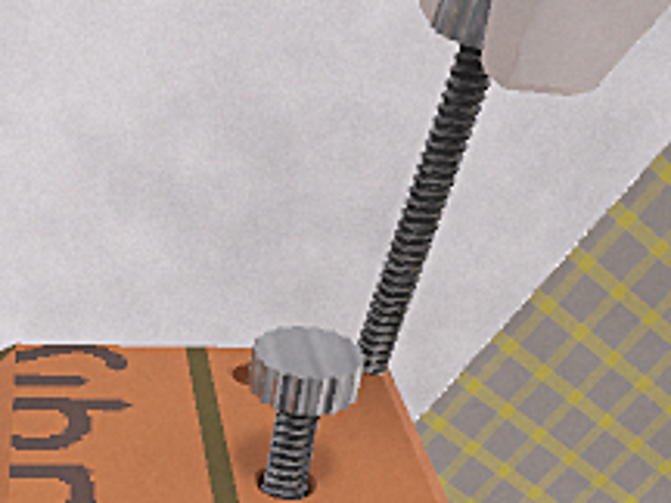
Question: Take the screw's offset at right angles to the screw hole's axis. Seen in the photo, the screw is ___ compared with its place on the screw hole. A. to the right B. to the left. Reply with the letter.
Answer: A
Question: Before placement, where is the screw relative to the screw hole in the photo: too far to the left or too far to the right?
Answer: It's too far to the right.
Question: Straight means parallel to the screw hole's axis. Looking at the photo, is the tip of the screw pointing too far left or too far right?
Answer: It's pointing too far left.
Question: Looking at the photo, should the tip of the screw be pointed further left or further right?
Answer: It should be pointed further right.
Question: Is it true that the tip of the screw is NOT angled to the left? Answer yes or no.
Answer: no
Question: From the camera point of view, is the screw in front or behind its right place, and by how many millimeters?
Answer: Behind, 2.7 mm
